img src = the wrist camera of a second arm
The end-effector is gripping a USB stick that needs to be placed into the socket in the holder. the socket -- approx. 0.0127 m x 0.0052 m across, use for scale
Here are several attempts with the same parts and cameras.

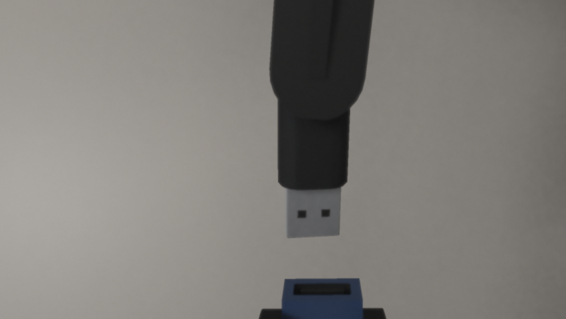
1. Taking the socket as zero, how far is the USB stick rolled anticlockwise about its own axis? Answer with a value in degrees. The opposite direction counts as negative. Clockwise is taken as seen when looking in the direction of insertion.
9.6

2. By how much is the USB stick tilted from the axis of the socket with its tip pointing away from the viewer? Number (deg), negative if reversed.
1.3

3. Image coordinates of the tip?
(311, 233)

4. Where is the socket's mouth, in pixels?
(322, 289)

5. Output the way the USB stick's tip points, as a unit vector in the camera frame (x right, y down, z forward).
[-0.02, 0.96, 0.28]

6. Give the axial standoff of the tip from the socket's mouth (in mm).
10.8

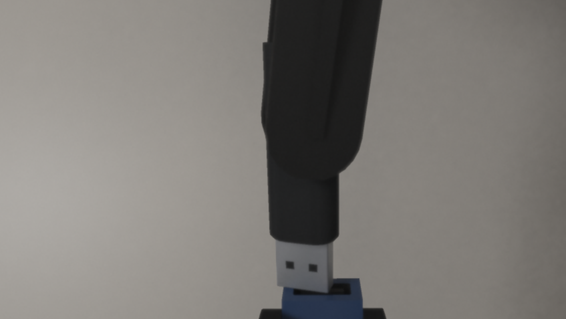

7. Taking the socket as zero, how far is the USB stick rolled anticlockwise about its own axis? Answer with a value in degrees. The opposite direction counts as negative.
-16.4

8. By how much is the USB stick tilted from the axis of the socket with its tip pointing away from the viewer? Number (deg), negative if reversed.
0.0

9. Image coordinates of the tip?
(305, 285)

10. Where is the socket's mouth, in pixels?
(322, 289)

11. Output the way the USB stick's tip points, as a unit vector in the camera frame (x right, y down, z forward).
[0.01, 0.97, 0.26]

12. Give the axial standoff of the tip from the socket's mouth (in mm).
0.2
